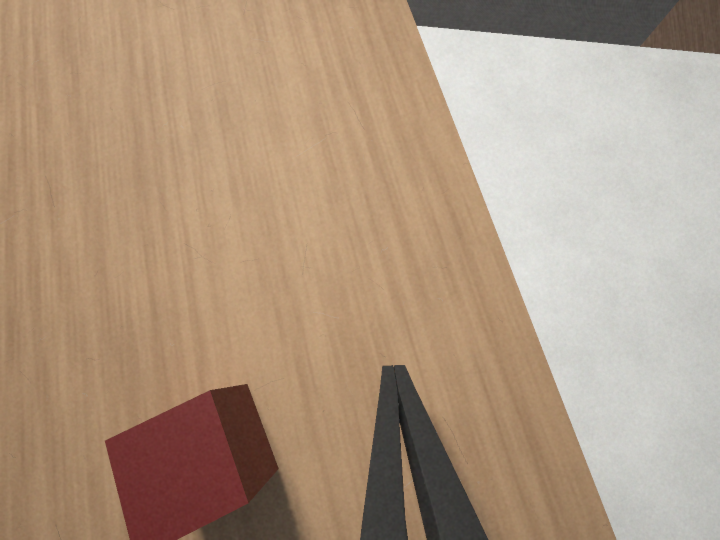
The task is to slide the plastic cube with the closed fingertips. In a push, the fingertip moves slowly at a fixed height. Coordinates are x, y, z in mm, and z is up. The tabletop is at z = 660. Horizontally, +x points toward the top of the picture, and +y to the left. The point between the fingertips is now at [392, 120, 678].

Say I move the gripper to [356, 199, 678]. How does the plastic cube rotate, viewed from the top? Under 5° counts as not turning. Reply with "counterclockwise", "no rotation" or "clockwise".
clockwise

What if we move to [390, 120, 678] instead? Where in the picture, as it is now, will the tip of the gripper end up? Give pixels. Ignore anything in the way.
[394, 383]

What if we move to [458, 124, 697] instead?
[384, 233]
